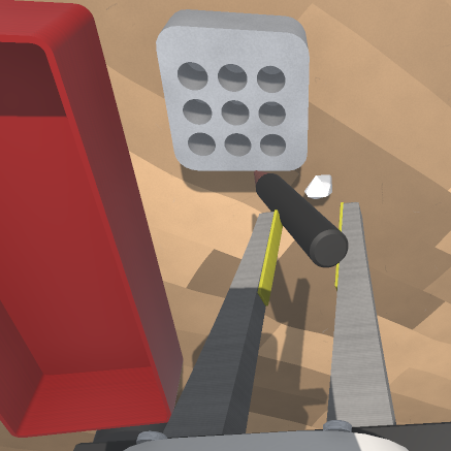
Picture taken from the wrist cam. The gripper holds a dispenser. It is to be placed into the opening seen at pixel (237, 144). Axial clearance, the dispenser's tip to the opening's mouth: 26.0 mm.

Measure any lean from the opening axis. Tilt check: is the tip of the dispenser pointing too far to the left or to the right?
left
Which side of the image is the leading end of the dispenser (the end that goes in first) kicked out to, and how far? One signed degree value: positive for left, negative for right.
13°
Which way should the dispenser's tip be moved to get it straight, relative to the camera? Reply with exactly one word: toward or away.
toward
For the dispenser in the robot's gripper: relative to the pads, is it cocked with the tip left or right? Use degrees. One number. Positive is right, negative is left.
-30
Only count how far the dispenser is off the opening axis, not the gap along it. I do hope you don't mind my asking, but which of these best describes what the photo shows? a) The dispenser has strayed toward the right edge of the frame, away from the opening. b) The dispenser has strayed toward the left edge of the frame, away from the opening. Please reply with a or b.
a
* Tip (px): (256, 172)
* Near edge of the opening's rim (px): (238, 133)
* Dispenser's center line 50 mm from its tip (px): (289, 207)
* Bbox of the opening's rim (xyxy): [224, 133, 251, 156]
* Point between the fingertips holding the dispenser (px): (311, 213)
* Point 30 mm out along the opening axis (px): (233, 179)
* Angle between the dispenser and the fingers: 36 deg
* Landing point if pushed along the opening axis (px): (258, 143)
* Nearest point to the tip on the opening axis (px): (233, 174)
